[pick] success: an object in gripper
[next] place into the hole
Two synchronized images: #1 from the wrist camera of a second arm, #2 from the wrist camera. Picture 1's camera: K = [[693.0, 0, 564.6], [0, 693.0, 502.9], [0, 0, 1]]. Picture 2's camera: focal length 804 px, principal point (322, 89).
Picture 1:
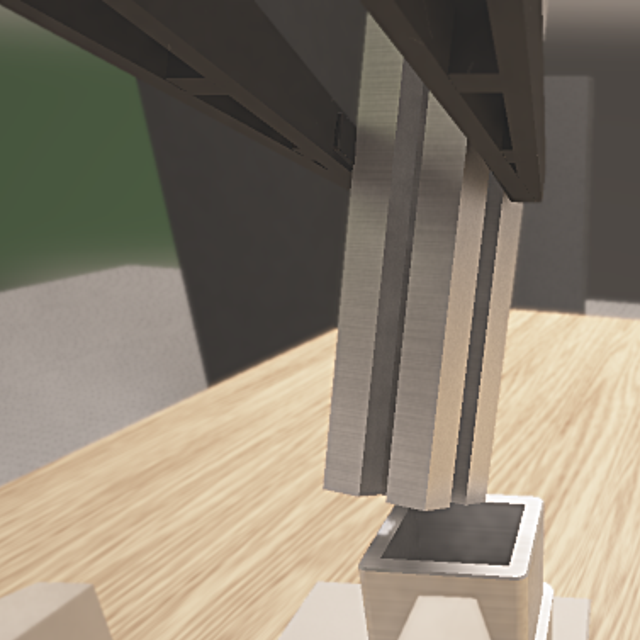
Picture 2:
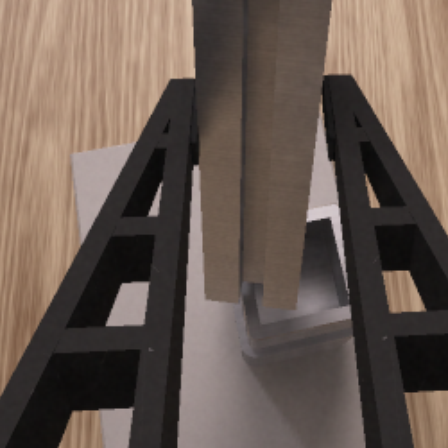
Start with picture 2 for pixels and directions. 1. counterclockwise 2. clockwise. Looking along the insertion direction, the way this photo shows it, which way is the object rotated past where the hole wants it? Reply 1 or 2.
2
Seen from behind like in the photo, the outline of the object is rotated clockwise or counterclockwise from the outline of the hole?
clockwise
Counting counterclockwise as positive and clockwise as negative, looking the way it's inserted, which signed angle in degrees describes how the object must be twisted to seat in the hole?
19°
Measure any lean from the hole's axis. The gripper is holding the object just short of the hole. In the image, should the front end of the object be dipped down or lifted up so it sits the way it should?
up
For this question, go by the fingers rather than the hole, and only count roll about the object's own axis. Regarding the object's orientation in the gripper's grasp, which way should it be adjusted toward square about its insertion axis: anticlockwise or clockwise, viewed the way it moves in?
Anticlockwise
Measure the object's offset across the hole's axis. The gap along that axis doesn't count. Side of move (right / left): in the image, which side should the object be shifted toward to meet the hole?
Right
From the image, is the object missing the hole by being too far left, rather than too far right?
Yes
